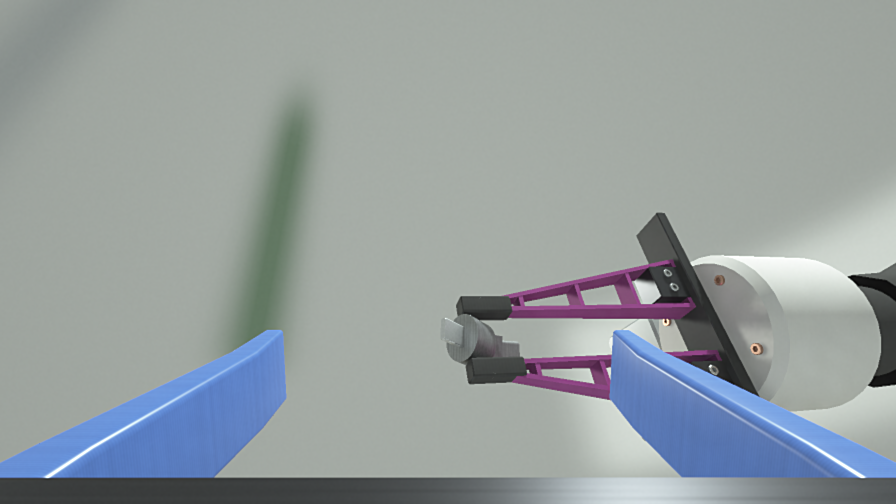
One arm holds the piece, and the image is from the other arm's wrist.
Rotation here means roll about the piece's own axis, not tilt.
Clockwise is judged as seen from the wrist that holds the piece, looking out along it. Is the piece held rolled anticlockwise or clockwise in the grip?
Anticlockwise
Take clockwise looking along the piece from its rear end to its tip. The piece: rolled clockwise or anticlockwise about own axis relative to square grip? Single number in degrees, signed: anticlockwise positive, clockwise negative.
11
